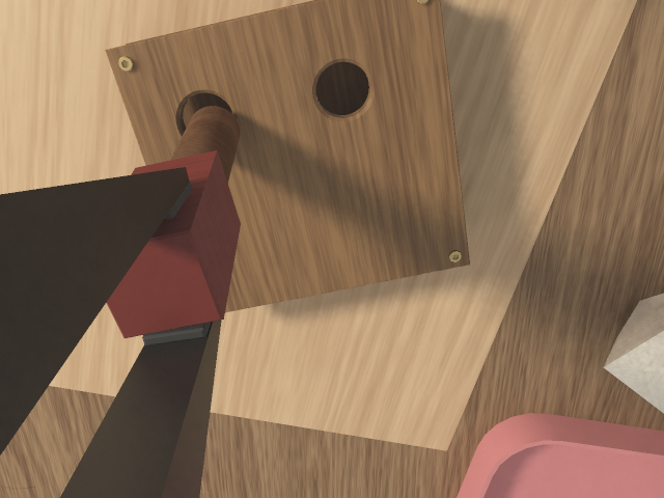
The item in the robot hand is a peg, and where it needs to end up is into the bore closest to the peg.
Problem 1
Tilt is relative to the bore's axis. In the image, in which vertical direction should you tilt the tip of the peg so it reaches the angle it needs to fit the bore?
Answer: Down

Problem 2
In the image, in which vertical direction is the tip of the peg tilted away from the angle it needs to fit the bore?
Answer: Up

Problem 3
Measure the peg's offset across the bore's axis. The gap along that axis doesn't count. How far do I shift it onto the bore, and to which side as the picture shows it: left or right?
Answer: 3 mm to the left

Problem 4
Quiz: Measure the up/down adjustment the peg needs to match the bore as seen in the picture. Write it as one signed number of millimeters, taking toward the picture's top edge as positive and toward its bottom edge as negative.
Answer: +3 mm

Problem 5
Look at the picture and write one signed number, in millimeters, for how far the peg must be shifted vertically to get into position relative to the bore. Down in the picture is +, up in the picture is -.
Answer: -3 mm

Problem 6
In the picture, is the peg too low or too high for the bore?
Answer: It's too low in the picture.
